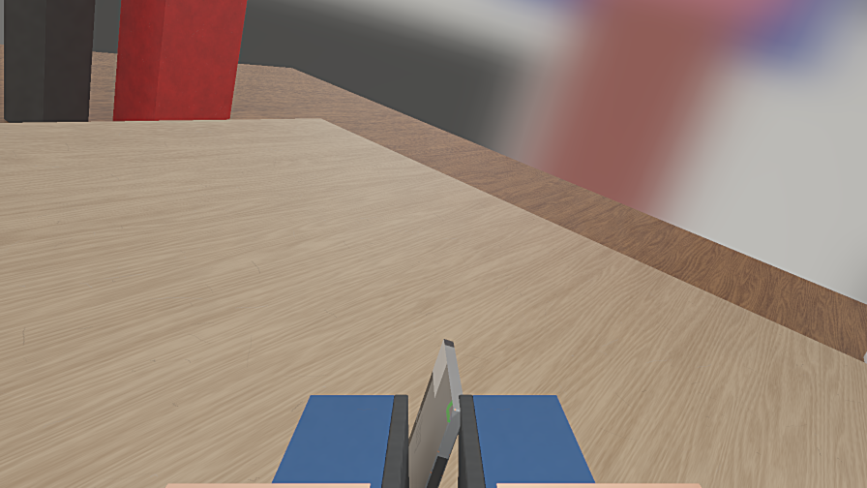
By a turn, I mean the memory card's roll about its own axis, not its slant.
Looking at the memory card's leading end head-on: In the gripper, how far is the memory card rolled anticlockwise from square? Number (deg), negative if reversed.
18

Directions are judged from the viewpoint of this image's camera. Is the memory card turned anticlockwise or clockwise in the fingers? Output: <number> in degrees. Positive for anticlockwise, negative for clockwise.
-18
